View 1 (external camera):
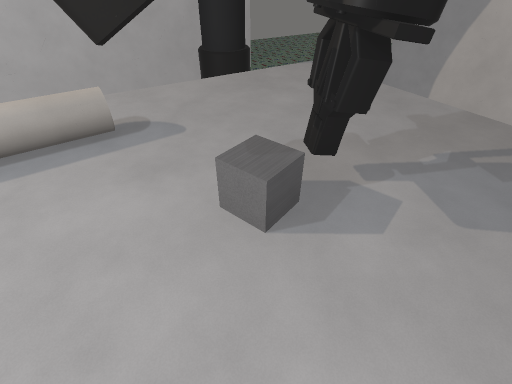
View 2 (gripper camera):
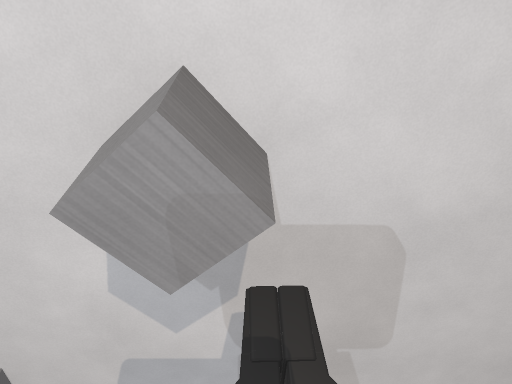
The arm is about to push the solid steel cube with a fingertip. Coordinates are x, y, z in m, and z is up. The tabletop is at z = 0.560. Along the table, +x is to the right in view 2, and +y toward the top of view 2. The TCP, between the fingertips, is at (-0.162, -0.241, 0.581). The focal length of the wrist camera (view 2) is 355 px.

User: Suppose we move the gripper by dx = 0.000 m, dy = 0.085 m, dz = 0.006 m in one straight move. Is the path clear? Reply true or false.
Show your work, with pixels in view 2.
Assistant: Path of the gripper's tip: (276, 301) to (289, 46)
Height above the table: 0.021 m to 0.027 m
After 0.033 m, a finger hits the solid steel cube at (249, 210).
Answer: false

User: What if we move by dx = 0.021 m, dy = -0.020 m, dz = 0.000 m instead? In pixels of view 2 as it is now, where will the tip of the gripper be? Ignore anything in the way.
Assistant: (328, 334)

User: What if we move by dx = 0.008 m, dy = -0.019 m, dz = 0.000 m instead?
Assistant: (296, 334)

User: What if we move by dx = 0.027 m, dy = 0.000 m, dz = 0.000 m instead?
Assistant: (353, 299)
